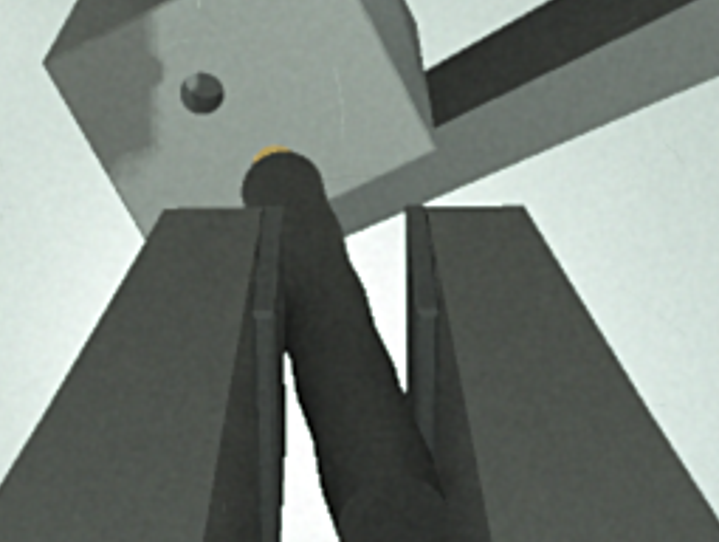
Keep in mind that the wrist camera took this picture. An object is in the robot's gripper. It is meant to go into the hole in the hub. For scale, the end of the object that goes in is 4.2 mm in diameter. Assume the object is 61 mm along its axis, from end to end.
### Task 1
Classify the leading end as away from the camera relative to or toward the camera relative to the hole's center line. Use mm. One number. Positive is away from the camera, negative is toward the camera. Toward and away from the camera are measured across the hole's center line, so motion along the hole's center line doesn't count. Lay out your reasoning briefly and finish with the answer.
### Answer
Leading end at (274, 166), hole at (202, 93)
Gap along the axis ≈ 27.4 mm
Pushed straight in, it lands at (283, 78)
Its miss has a component of 29.2 px toward the camera
Scale that way ≈ 9.49 px/mm
Offset = 29.2 / 9.49 = 3.1 mm
Answer: -3.1
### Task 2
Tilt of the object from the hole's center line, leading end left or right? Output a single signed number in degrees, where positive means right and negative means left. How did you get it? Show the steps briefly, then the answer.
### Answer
Leading end at (274, 166)
50 mm back along its center line: (362, 433)
If it were straight, that would be at (248, 432)
The difference has a component of 113.1 px right
At about 16.2 px/mm, that's 113.1 / 16.2 = 7.0 mm
Its back end leans asin(7.0 / 50) = 8° that way, so its leading end points left
Answer: -8
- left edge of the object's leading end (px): (251, 163)
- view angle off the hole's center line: 17°
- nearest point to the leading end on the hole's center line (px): (180, 184)
